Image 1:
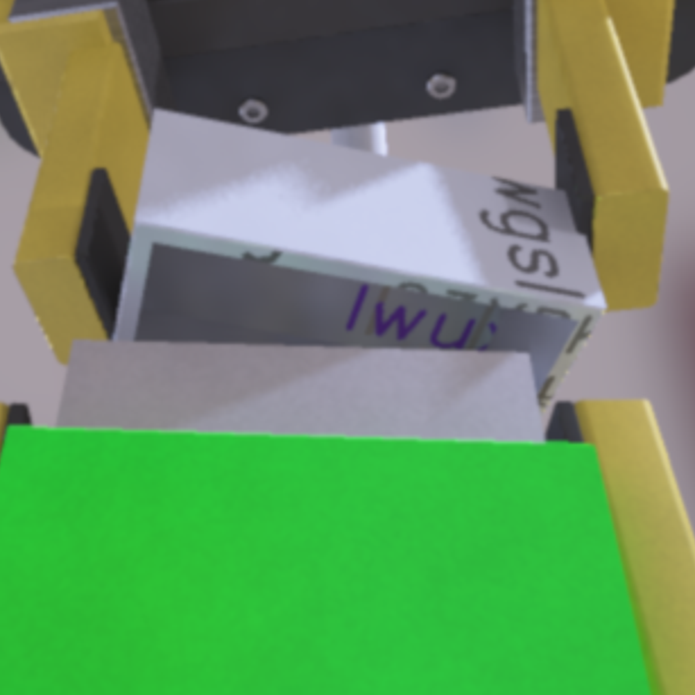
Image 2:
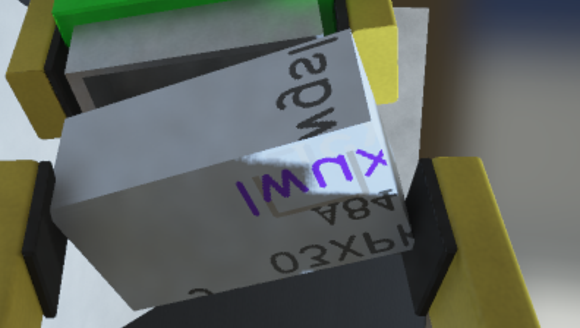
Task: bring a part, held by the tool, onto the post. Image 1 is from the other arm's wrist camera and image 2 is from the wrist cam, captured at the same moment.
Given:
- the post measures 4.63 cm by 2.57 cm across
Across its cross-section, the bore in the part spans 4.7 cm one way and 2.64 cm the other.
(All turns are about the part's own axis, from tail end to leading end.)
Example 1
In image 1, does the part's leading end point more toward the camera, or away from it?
Toward
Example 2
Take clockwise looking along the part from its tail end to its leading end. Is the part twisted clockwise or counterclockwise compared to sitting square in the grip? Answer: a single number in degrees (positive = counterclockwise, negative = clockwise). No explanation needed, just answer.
+23
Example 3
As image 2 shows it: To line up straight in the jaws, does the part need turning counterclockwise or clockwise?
Clockwise
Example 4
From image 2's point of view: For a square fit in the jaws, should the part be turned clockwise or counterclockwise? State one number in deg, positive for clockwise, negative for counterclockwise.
+23
